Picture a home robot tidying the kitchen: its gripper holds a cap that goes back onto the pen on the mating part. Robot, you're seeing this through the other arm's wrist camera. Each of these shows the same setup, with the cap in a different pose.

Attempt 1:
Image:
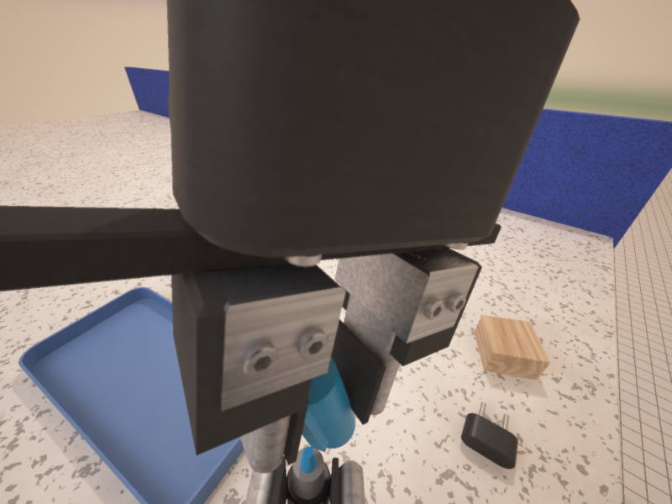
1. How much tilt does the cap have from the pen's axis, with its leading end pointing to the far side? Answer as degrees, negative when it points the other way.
+11

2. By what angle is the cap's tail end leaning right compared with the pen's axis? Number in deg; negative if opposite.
-14
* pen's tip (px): (308, 452)
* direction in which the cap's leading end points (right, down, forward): [0.20, 0.76, 0.62]

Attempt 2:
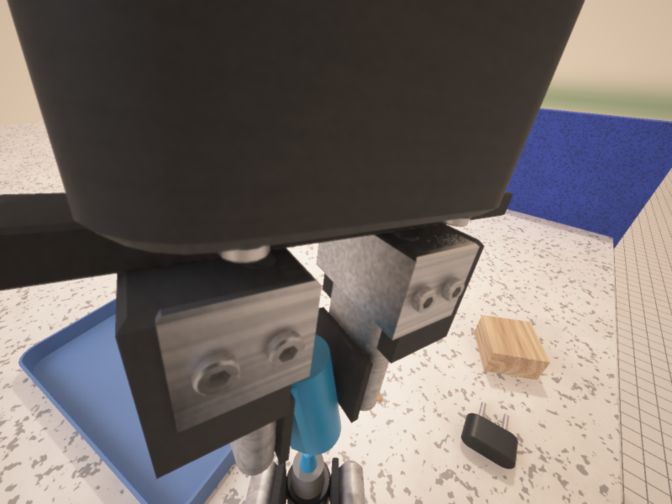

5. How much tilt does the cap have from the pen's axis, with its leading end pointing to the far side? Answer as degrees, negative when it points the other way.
+1

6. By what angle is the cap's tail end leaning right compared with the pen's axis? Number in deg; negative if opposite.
-8
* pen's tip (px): (308, 452)
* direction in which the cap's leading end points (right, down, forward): [0.10, 0.86, 0.50]

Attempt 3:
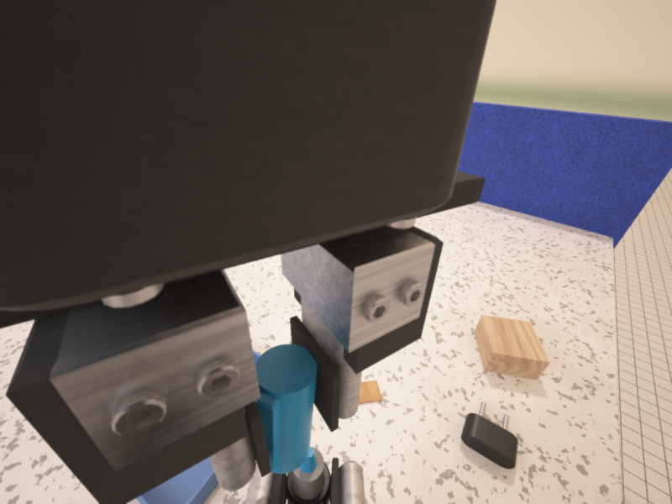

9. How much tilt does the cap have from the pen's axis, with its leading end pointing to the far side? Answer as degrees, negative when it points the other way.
-1

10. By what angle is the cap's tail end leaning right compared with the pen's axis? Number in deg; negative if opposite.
+3
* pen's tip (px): (308, 452)
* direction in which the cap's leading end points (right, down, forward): [-0.10, 0.89, 0.45]

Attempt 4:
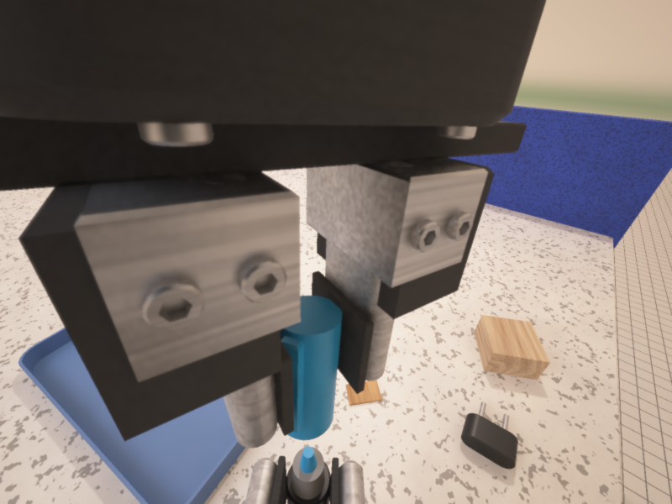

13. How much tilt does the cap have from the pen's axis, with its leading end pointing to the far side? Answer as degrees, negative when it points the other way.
-5

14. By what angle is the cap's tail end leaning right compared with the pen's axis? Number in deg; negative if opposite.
+2
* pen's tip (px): (308, 452)
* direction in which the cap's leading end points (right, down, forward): [-0.06, 0.92, 0.39]

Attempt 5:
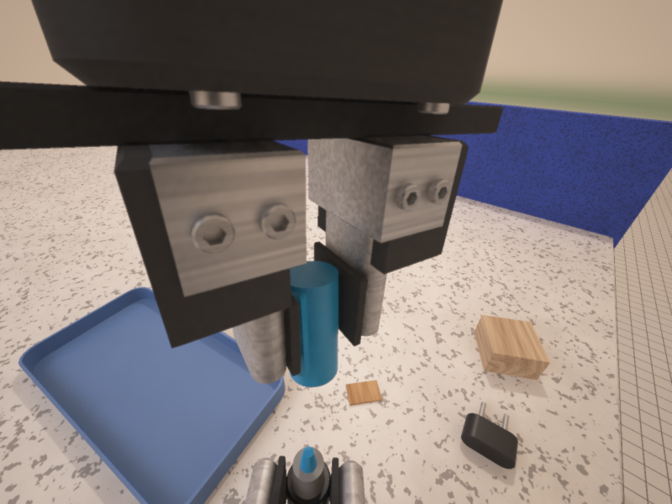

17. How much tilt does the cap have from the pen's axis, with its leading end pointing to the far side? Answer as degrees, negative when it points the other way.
-5

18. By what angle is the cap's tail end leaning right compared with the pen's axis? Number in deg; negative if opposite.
-2
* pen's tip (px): (308, 452)
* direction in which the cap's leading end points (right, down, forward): [0.00, 0.91, 0.40]

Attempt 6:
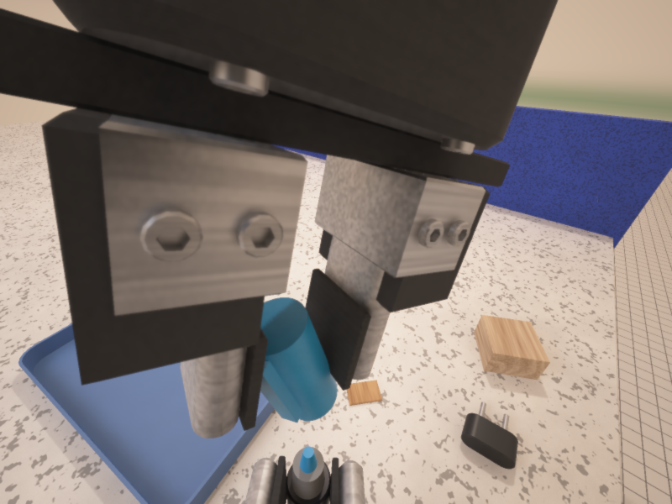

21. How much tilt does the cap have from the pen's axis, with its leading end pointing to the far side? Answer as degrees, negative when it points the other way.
+10

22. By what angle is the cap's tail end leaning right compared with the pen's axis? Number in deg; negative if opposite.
-15
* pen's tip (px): (308, 452)
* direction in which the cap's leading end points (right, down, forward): [0.20, 0.76, 0.62]

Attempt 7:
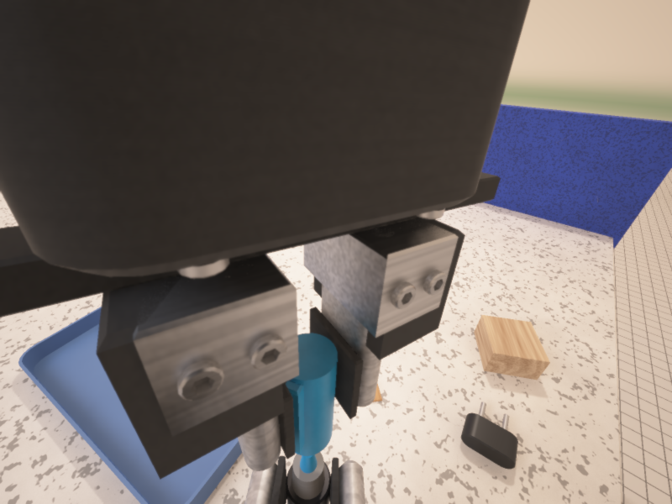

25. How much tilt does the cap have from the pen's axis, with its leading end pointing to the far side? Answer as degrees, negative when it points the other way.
0

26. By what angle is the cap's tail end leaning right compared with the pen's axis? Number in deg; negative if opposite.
0
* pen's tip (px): (308, 452)
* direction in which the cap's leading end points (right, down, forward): [-0.04, 0.88, 0.48]

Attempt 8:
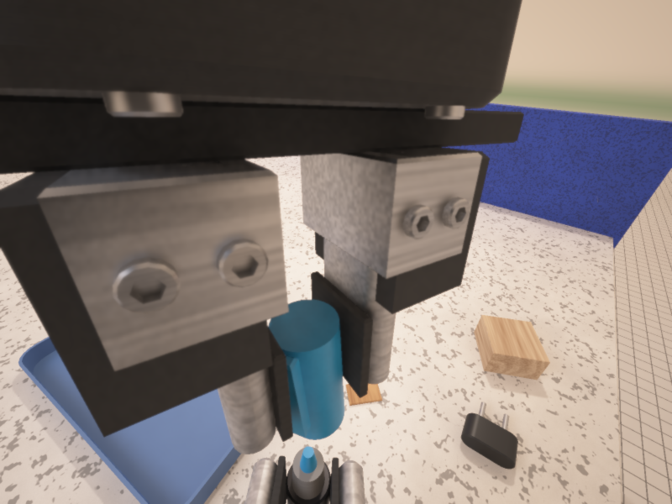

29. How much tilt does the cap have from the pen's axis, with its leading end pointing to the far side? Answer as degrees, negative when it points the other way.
+3

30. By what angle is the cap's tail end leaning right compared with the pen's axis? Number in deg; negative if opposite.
-6
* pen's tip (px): (308, 452)
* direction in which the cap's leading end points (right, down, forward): [0.05, 0.85, 0.52]
